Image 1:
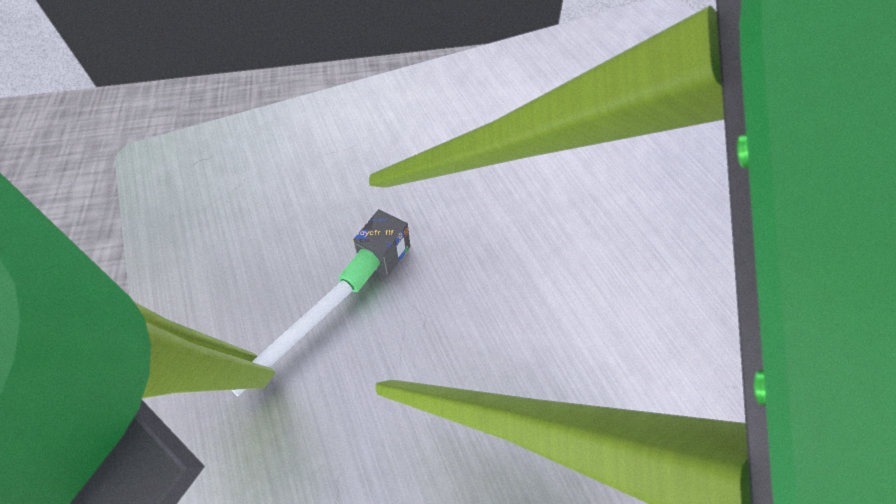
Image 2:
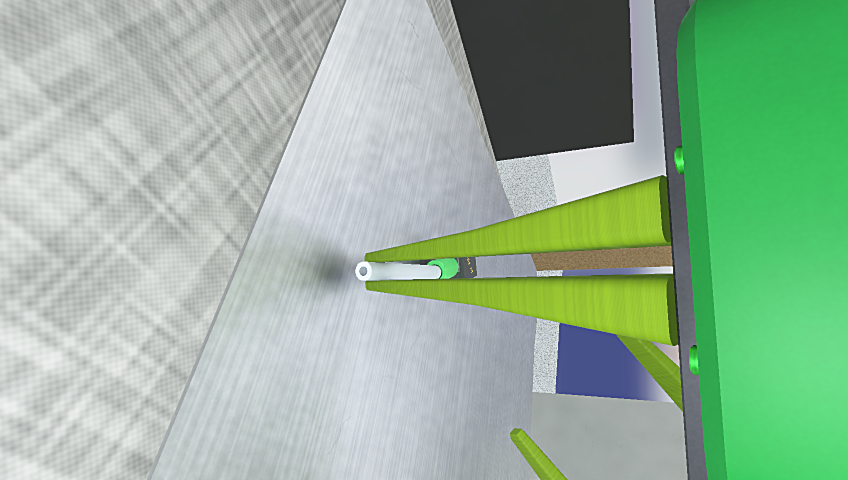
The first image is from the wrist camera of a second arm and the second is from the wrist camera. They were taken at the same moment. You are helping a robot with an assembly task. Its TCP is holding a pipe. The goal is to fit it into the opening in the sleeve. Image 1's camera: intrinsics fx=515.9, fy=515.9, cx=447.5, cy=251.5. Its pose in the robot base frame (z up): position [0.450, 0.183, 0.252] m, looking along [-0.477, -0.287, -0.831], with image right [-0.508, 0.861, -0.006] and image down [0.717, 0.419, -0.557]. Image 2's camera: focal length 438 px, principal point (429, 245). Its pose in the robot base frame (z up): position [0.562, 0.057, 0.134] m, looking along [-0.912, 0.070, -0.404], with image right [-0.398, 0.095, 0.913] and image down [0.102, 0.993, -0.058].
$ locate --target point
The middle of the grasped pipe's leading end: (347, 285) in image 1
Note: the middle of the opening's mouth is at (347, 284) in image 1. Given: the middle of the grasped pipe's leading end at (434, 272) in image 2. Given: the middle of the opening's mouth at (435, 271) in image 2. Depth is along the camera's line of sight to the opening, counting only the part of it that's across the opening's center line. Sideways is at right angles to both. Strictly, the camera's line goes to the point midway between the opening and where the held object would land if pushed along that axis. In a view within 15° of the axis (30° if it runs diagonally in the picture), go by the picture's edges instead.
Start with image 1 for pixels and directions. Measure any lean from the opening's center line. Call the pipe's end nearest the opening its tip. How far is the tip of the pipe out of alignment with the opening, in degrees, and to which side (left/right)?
8.7 degrees, right
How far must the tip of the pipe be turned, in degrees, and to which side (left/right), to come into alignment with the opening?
8.7 degrees, left
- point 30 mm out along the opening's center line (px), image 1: (305, 337)
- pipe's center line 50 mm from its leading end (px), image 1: (257, 367)
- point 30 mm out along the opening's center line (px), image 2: (407, 283)
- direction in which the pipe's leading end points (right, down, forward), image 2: [0.40, 0.06, 0.91]
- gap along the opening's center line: 0.6 mm
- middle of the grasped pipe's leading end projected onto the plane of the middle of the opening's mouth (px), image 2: (435, 272)
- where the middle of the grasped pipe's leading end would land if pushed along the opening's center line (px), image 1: (348, 284)
